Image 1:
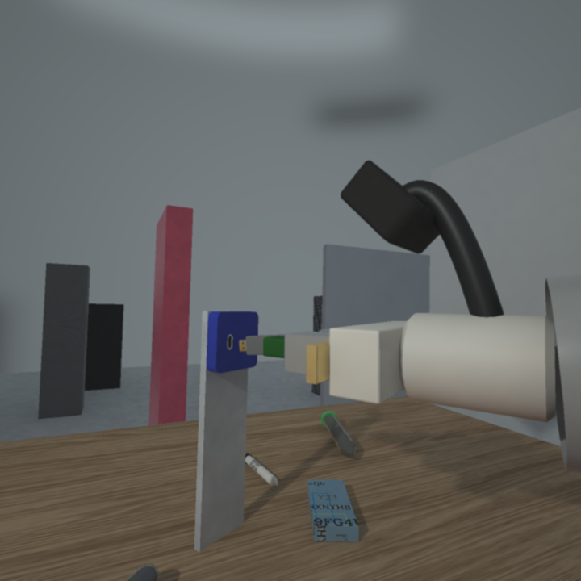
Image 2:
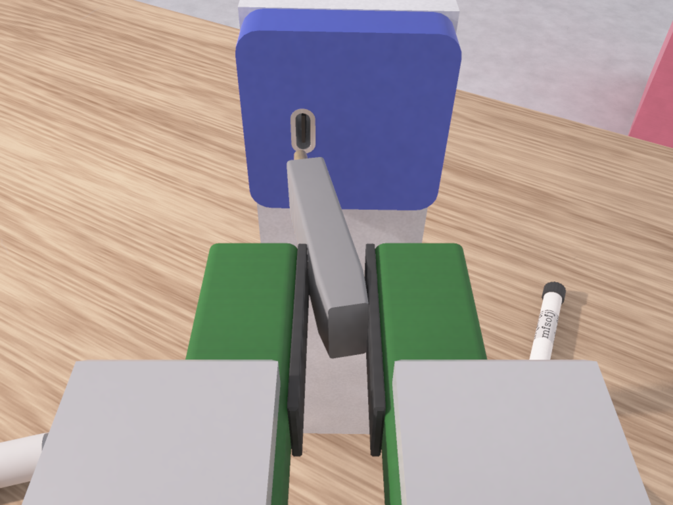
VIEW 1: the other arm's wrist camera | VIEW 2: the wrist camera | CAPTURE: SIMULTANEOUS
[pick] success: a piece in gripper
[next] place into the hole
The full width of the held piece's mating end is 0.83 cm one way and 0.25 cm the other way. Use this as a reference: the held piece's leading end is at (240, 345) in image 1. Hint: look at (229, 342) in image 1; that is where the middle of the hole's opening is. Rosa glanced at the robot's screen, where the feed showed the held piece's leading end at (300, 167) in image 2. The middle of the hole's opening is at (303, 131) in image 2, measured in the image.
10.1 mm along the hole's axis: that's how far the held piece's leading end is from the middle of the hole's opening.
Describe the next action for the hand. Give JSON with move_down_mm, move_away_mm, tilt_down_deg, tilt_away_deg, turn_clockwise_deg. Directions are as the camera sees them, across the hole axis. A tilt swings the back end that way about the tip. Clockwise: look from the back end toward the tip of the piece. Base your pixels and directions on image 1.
{"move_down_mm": -1.7, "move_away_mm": -0.2, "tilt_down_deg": 7, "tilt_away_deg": -10, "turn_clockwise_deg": 1}
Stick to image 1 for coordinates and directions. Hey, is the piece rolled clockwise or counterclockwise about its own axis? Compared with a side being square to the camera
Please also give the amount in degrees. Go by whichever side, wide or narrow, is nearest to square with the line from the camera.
Hard to tell from this view: probably between 13 deg clockwise and 16 deg counterclockwise. I'd look again from closer, or from another side.
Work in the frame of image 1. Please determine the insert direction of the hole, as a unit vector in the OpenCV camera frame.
[-0.81, 0.00, 0.59]
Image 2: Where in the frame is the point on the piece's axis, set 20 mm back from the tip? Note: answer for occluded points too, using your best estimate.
(317, 226)
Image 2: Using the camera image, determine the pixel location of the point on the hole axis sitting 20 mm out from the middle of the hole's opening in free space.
(298, 191)
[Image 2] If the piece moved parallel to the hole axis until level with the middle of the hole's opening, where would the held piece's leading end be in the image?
(303, 138)
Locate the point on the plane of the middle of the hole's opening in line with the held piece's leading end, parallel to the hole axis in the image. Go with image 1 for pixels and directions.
(229, 344)
